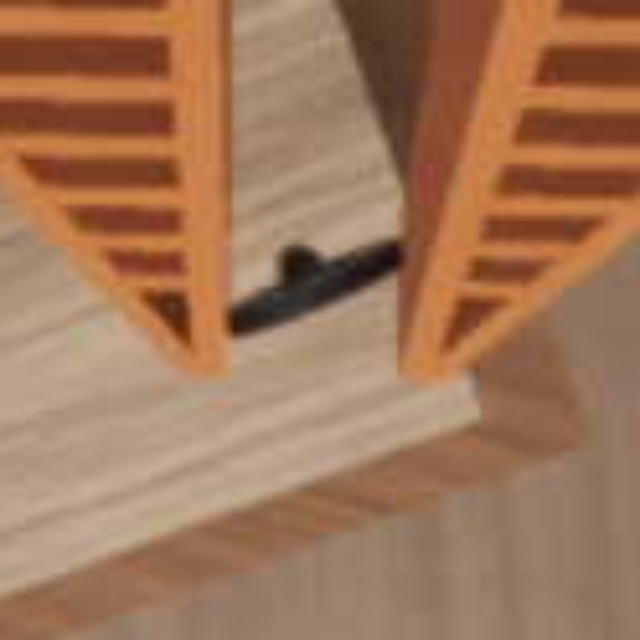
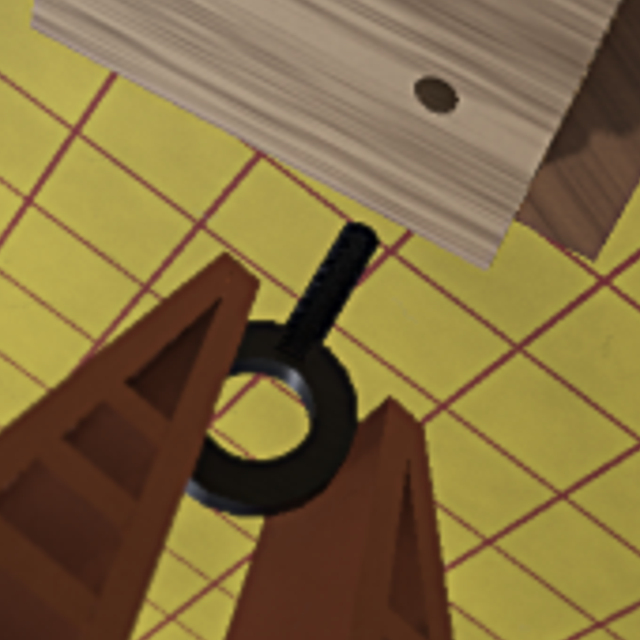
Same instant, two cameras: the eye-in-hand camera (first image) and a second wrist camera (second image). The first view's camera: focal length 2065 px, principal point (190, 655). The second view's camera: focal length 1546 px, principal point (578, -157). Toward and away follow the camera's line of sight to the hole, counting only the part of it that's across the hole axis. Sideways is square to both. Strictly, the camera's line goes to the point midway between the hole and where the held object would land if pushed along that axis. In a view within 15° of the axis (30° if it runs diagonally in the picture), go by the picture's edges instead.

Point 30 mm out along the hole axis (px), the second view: (301, 308)

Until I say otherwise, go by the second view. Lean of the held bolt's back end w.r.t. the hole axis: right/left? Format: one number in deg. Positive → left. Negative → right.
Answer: -1
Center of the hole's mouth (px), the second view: (436, 95)
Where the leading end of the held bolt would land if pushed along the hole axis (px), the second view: (452, 89)
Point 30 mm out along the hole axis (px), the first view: (302, 308)
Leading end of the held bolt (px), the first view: (306, 269)

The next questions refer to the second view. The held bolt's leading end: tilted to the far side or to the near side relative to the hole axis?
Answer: Far side

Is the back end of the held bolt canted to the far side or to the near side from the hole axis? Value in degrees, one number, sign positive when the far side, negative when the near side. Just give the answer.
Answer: -3

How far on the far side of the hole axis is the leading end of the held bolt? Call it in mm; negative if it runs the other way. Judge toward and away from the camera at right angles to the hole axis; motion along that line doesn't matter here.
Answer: -2

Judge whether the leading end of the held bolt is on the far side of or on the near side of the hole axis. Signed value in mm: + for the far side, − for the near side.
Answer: -2
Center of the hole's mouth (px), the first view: (297, 265)
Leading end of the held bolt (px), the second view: (361, 235)
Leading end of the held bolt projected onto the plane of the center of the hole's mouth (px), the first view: (302, 242)
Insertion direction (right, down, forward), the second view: [0.34, -0.52, 0.78]
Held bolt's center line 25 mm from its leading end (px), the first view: (314, 291)
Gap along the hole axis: 22 mm
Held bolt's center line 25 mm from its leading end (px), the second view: (235, 450)
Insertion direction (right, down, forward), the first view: [0.03, -0.31, 0.95]
